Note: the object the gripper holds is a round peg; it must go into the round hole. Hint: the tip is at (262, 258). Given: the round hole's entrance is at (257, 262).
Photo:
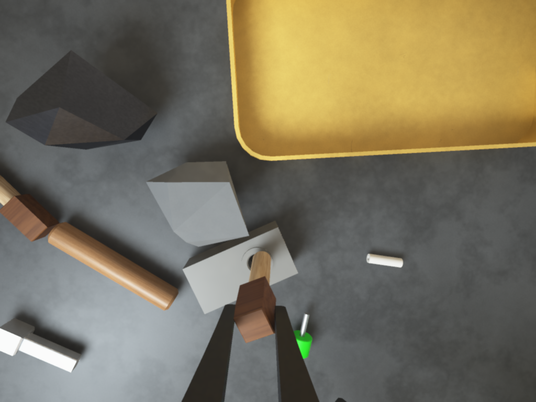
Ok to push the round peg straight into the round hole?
Not yet. Swing the round peg's back end 6° right and 10° to the near side, pivoting on its tip. Move the round peg 3.3 mm left and 3.7 mm to the far side. Then slide it straight in.
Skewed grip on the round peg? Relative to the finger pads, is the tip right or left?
right
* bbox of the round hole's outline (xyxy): [248, 254, 266, 271]
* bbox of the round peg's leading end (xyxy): [254, 252, 269, 264]
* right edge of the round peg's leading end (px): (269, 258)
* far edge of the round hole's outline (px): (258, 271)
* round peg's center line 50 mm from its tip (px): (256, 304)
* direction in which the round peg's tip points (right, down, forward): [0.04, -0.29, 0.96]
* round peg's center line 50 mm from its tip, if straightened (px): (265, 288)
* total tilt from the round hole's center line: 11°
